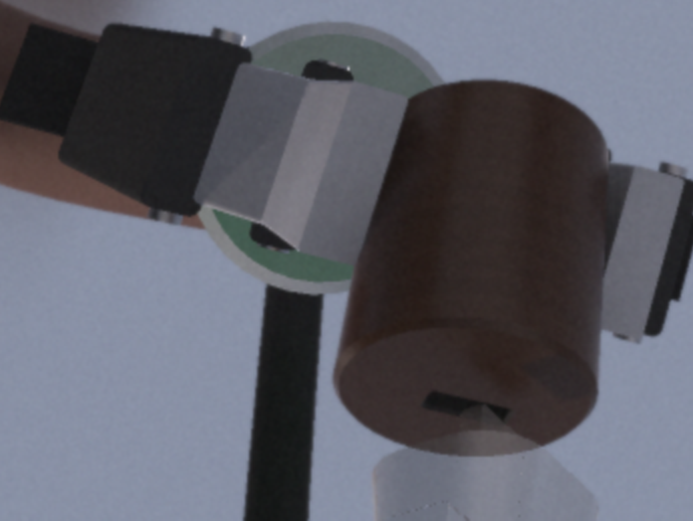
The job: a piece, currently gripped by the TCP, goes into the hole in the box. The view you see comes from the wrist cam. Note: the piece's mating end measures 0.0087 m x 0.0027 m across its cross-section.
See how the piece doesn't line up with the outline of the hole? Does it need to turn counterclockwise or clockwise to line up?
counterclockwise
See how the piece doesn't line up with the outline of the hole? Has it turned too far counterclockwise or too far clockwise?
clockwise
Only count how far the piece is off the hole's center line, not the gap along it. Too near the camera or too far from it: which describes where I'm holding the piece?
Too near the camera.
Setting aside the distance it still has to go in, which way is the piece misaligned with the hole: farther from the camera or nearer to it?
Nearer
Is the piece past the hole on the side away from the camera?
No
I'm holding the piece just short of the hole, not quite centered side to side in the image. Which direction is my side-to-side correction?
Leftward.
